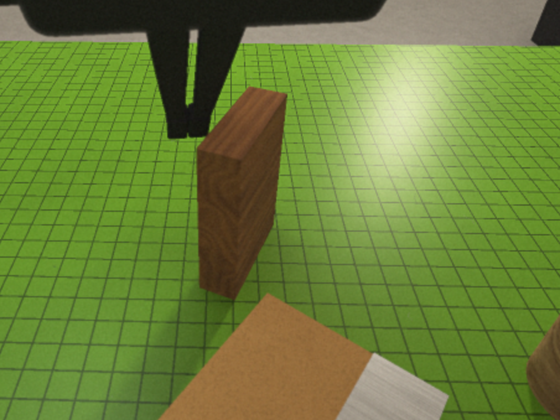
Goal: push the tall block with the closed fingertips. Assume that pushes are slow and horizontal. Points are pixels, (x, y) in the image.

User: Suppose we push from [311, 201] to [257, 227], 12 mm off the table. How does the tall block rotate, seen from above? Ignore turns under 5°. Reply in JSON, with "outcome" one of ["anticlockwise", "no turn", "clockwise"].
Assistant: {"outcome": "anticlockwise"}
